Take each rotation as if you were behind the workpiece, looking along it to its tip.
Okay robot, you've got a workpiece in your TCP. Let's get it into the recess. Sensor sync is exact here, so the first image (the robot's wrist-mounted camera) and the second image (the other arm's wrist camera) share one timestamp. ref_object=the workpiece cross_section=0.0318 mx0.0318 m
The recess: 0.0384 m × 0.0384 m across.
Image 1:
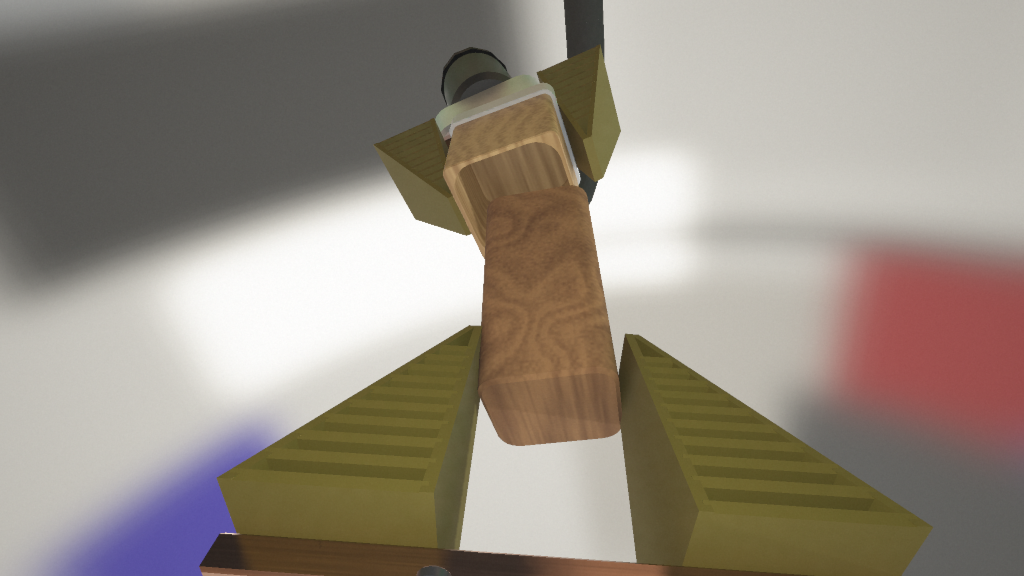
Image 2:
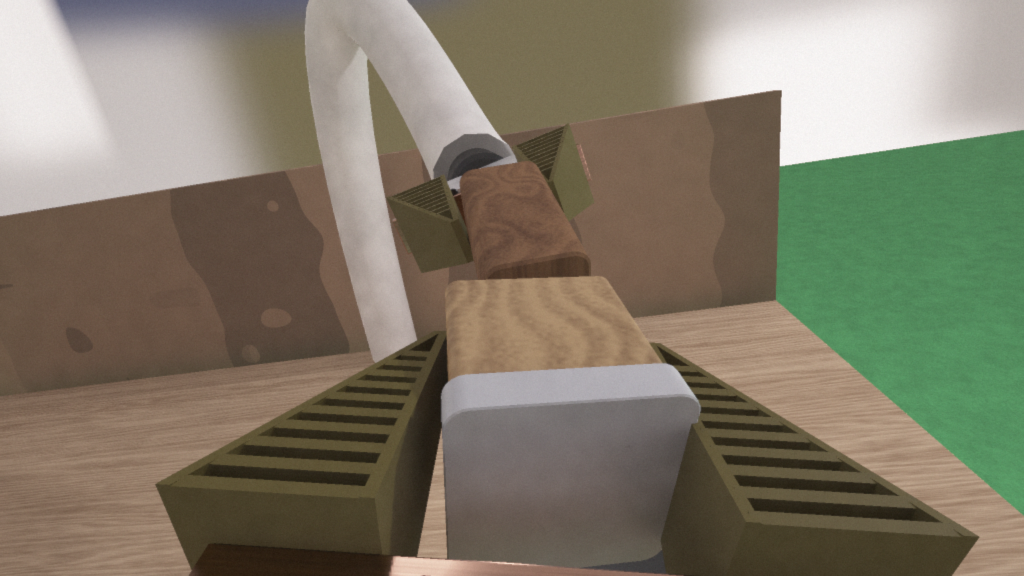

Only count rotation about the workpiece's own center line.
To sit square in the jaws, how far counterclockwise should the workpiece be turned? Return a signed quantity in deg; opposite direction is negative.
-12
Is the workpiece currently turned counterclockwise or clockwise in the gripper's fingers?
counterclockwise
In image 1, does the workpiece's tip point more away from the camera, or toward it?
away
